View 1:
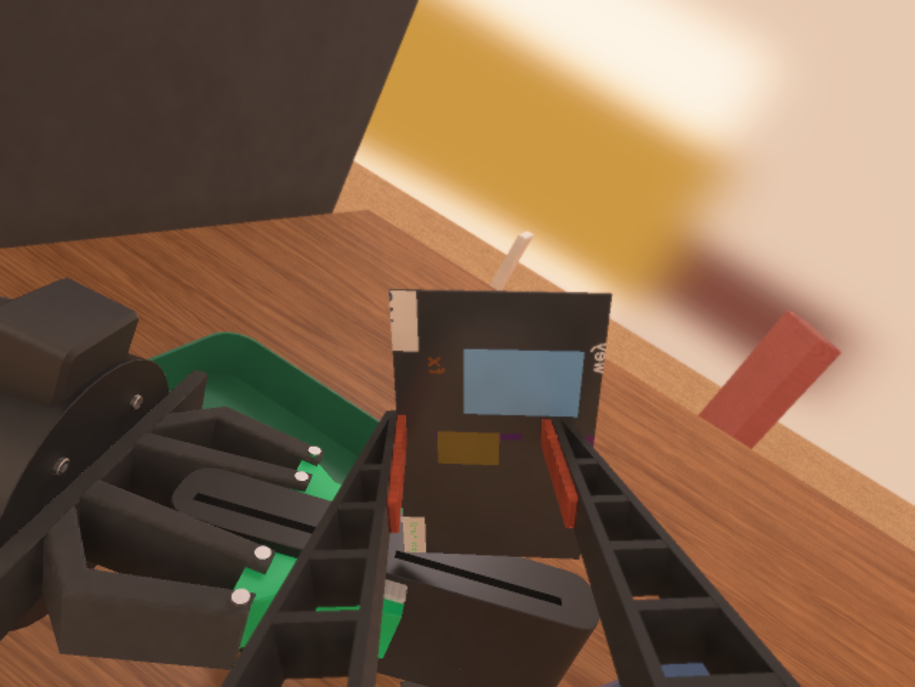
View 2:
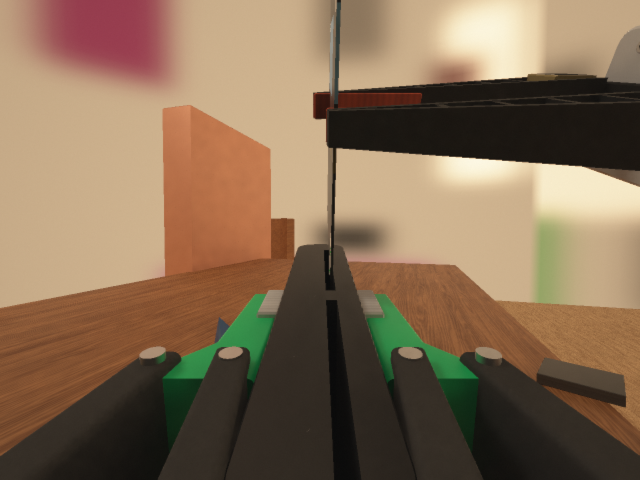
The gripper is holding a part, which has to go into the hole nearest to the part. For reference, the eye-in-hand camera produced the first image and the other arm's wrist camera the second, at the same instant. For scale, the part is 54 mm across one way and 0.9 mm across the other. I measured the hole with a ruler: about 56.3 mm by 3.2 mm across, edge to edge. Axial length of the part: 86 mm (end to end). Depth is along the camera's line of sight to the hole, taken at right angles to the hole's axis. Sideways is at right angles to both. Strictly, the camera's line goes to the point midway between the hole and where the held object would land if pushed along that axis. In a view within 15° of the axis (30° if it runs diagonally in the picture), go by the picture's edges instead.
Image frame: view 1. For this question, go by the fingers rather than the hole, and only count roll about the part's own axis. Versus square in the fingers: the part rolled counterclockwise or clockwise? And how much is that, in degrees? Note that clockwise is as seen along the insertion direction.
Clockwise, 5.7 degrees
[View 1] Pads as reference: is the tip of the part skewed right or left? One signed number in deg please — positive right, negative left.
0.0
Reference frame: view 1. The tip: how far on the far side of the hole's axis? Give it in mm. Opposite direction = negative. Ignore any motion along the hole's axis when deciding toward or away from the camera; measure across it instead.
-0.3
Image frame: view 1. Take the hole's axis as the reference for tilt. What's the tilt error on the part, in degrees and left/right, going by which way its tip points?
17.3° right
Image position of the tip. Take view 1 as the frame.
(491, 555)
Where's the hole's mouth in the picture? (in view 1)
(479, 578)
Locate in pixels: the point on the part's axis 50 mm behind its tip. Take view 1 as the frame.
(495, 417)
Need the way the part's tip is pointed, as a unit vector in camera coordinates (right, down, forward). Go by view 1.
[0.00, 0.90, 0.43]
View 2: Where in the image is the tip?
(329, 238)
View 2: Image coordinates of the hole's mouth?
(328, 265)
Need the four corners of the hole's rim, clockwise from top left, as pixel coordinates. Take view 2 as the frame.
(323, 249), (330, 249), (335, 290), (325, 290)
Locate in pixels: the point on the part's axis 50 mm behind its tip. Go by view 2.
(332, 97)
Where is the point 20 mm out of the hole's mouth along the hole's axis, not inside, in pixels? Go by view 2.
(328, 215)
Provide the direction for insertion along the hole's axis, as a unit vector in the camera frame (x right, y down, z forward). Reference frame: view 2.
[0.00, 0.98, 0.19]
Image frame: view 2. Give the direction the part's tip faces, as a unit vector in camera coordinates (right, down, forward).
[0.00, 0.87, 0.49]
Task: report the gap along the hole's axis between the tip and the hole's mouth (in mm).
11.0 mm
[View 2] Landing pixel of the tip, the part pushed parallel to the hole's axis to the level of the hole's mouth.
(329, 265)
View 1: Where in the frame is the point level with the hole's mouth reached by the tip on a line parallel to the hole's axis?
(479, 579)
